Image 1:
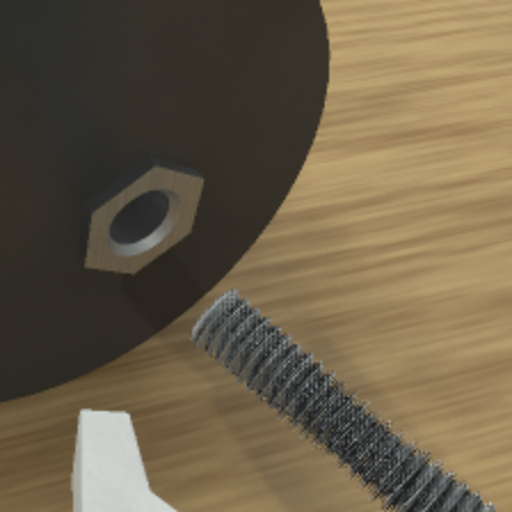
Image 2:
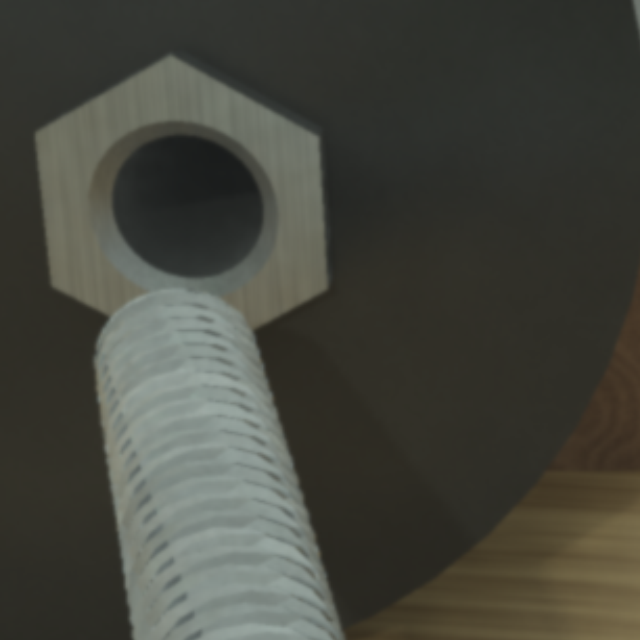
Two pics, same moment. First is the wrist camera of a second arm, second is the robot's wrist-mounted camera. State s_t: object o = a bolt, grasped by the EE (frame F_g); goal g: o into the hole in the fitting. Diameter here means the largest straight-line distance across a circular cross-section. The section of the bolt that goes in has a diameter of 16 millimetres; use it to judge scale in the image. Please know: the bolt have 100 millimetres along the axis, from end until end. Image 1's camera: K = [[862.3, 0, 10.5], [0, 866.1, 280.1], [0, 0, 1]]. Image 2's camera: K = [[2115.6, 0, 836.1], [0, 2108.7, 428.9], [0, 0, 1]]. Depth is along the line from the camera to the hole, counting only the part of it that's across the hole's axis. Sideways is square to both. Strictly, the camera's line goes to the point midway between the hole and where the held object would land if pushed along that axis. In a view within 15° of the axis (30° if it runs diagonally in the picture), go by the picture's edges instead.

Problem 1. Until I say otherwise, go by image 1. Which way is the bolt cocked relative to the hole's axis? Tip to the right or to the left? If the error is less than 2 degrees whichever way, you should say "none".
Left
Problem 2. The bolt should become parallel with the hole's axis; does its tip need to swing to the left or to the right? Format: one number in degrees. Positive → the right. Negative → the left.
9.9
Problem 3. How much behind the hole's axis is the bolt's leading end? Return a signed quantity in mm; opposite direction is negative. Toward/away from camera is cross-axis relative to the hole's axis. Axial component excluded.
8.8
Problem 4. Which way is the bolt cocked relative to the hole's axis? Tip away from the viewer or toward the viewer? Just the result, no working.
Toward
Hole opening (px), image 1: [144, 223]
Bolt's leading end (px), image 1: [211, 314]
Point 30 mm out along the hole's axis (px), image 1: [216, 311]
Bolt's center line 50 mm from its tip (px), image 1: [396, 472]
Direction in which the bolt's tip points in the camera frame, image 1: [-0.67, -0.63, 0.39]
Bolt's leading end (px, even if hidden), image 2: [175, 356]
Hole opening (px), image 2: [184, 212]
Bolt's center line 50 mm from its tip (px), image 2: [235, 623]
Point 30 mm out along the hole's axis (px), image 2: [115, 295]
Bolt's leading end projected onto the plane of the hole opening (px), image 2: [226, 280]
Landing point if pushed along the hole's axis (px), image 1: [153, 242]
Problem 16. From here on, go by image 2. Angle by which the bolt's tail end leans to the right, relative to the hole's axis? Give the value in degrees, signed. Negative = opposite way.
17.0
